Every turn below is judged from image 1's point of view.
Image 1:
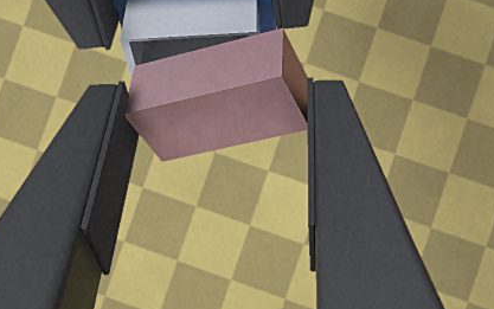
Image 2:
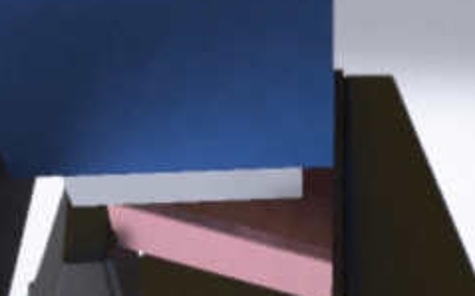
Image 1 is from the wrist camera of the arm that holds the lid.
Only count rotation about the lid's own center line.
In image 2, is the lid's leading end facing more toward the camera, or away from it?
toward
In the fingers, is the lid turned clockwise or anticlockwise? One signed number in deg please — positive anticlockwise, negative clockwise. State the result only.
18
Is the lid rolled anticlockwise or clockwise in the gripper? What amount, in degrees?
anticlockwise, 18 degrees
